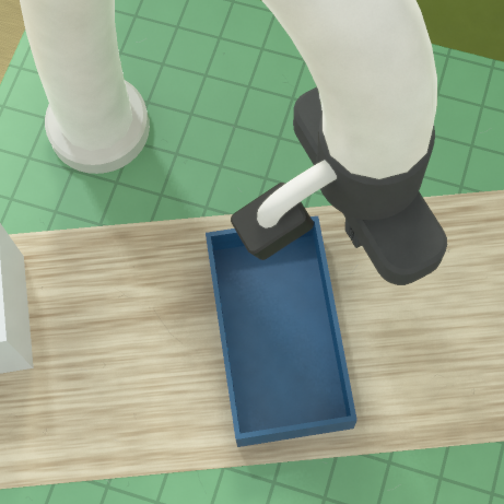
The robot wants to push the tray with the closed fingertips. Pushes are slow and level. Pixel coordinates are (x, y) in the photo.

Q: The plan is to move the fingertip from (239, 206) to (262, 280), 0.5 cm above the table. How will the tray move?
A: It slides along with almost no turn.
